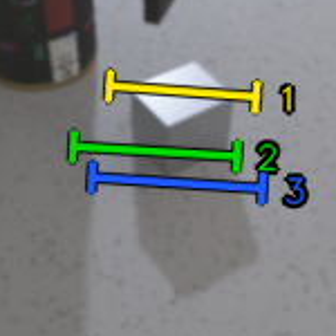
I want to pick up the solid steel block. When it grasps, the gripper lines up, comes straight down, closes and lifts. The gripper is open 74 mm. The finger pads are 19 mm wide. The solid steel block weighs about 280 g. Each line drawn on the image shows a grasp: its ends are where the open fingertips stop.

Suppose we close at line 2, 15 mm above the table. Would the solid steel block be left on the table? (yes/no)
yes
